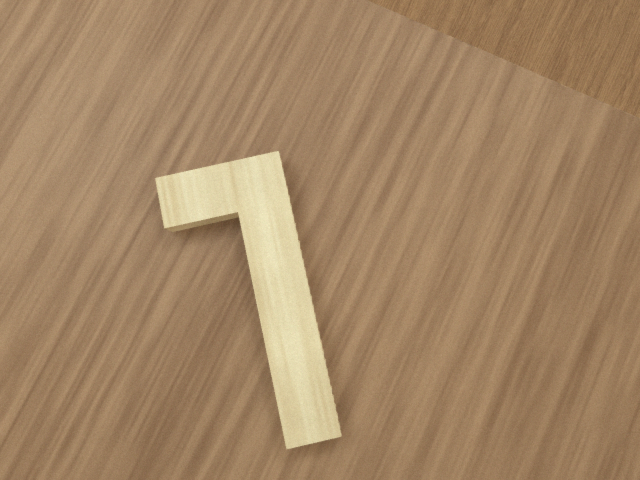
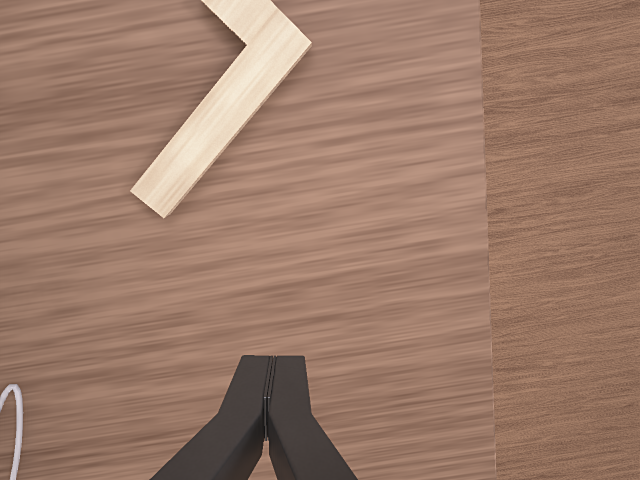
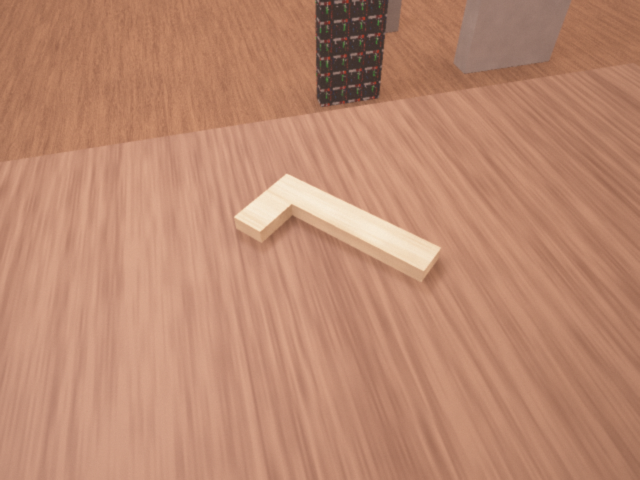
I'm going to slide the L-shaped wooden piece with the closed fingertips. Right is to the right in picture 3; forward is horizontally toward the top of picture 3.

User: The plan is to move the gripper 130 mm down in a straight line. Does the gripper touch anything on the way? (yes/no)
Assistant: no
